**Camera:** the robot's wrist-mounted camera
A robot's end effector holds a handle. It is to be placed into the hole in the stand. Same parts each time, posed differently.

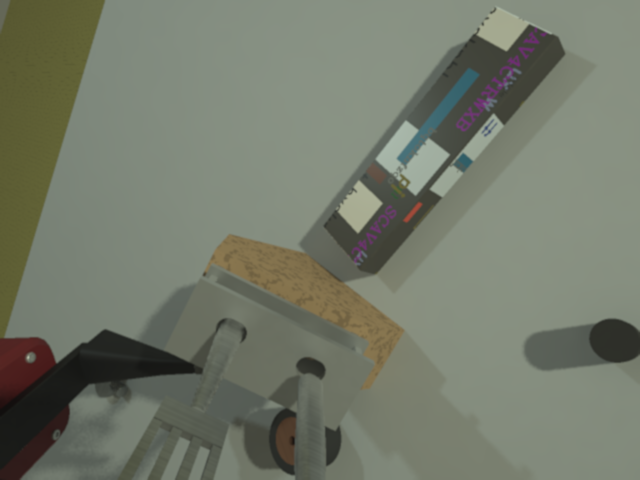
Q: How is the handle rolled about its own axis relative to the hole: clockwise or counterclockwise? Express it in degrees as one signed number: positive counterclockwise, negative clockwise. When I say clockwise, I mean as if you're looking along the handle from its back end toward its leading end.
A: 0.0
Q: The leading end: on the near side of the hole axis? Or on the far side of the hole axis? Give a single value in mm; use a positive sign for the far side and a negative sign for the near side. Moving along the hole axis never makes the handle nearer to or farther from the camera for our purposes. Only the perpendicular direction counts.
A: 0.0
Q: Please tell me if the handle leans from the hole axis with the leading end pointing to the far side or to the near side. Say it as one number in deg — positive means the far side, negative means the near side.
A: 0.0
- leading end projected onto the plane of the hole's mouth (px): (310, 369)

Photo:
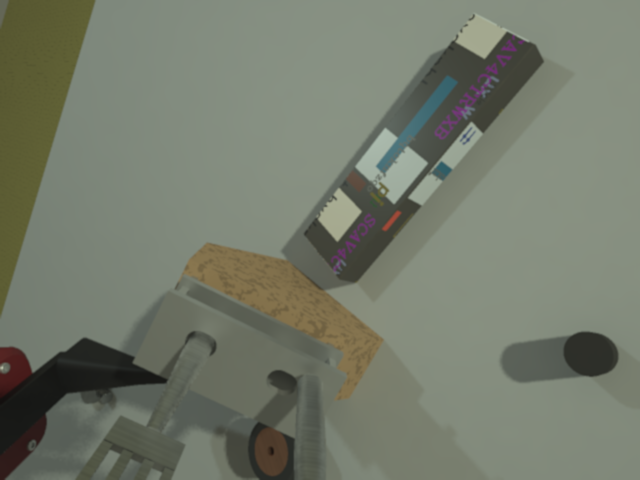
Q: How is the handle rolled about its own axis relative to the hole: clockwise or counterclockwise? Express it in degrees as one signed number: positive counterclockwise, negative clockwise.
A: 19.0
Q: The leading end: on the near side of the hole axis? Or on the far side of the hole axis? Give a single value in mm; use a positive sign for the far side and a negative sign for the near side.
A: -4.6
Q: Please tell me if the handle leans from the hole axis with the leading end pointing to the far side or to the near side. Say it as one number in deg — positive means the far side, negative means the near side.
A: 0.0
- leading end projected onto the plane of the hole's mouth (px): (310, 373)

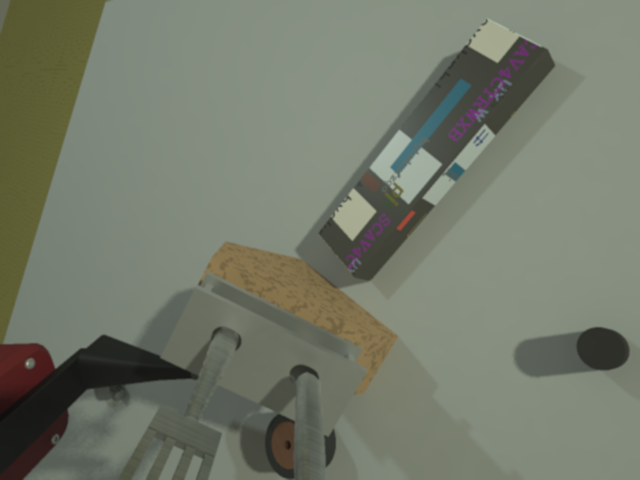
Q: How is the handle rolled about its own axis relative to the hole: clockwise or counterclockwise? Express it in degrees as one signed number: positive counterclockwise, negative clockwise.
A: 0.0
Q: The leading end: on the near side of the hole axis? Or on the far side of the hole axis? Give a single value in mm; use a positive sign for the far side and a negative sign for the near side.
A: -4.9
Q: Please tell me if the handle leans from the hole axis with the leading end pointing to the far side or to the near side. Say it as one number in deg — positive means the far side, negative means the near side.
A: -0.2
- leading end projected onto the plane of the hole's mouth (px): (308, 365)

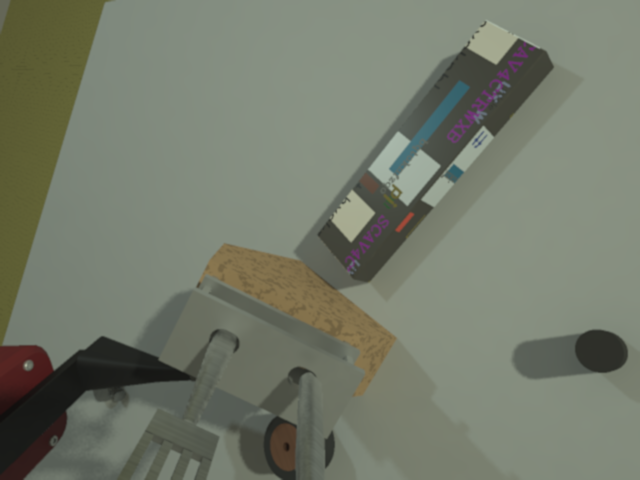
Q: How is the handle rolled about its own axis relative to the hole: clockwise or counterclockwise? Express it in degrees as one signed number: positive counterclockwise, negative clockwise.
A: -21.3
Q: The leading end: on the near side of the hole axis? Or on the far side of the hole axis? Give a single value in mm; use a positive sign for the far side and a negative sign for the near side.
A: -5.5
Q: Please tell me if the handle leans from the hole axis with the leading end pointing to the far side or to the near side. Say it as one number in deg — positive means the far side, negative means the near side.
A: 0.0
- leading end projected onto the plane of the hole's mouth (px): (310, 366)
